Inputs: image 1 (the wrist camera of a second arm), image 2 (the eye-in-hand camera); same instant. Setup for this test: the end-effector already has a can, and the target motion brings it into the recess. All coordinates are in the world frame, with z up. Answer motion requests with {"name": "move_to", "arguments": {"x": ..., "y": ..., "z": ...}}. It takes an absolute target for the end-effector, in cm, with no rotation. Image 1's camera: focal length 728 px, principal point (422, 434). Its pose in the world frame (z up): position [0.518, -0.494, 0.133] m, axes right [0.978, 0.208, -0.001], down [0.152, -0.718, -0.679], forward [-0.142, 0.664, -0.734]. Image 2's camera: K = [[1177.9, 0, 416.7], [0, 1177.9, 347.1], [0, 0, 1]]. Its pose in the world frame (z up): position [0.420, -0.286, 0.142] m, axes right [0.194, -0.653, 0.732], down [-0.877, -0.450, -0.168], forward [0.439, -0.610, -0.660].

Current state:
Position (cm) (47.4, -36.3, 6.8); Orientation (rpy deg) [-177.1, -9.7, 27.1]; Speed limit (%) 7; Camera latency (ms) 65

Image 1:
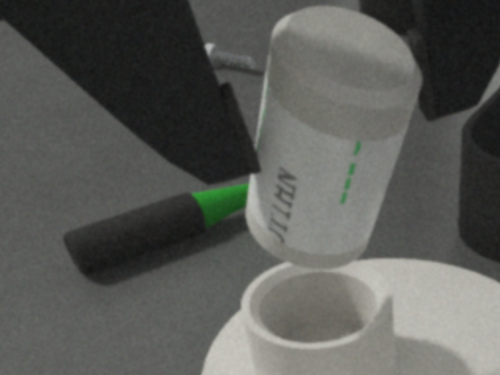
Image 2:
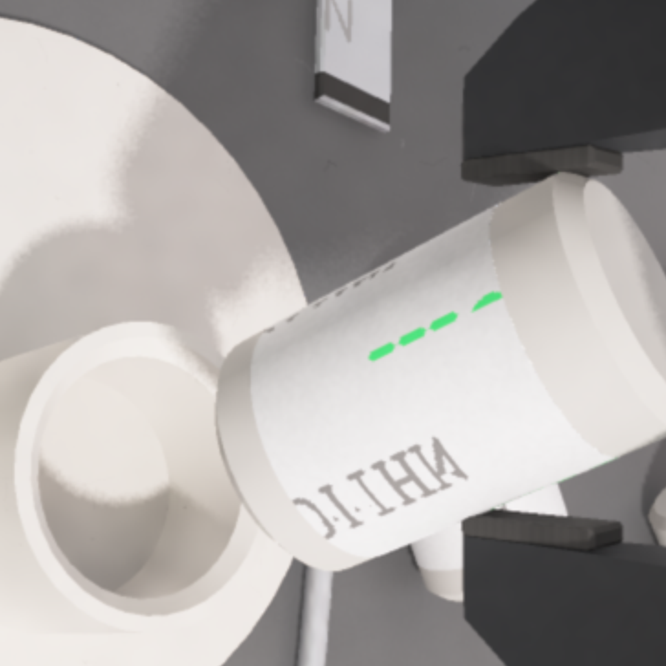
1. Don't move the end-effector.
{"name": "move_to", "arguments": {"x": 47.4, "y": -36.3, "z": 6.8}}
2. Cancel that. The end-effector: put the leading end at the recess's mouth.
{"name": "move_to", "arguments": {"x": 47.3, "y": -36.1, "z": 4.7}}
